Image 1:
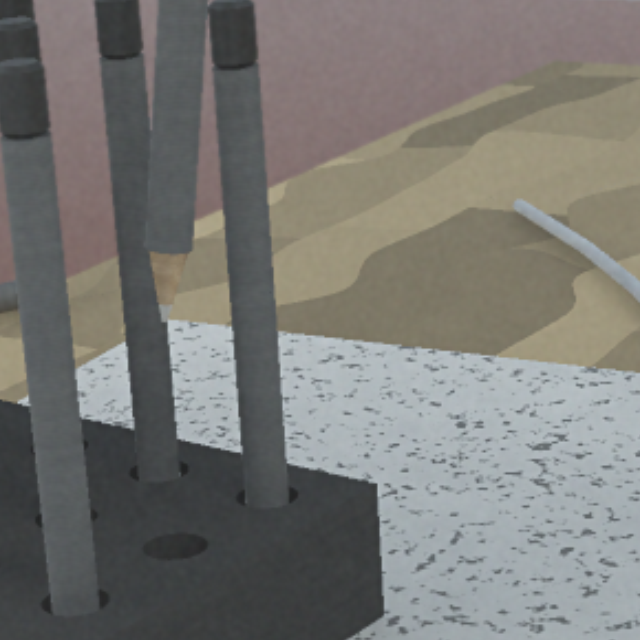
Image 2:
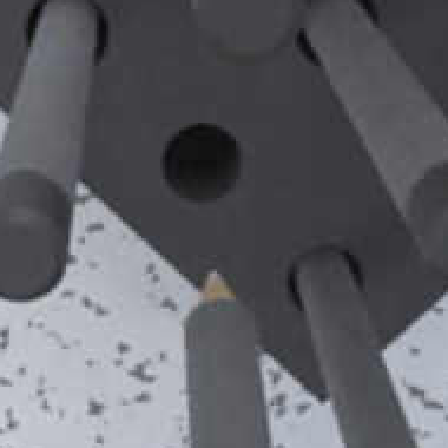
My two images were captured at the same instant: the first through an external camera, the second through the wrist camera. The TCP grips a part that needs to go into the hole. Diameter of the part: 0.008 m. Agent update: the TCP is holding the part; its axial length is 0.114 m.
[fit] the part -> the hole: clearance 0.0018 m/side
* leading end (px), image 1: (164, 321)
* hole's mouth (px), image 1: (175, 546)
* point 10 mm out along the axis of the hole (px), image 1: (170, 493)
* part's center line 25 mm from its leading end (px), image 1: (172, 176)
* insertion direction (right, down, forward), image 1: [0.08, 0.94, 0.34]
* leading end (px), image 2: (214, 274)
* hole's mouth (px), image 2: (202, 163)
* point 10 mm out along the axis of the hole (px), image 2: (205, 183)
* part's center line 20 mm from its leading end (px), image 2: (222, 364)
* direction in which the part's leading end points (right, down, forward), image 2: [-0.01, -0.62, 0.79]
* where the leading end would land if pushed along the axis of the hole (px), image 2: (200, 174)
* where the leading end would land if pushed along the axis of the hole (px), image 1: (184, 546)
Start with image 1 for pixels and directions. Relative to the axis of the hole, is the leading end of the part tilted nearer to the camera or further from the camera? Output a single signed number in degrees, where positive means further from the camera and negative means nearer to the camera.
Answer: 0
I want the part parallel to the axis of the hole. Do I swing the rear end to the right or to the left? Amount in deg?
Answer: 8 degrees left
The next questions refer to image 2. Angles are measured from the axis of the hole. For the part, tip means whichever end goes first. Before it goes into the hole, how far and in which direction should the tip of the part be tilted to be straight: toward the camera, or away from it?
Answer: 8° away from the camera
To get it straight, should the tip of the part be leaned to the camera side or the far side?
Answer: Lean it 8° to the far side.
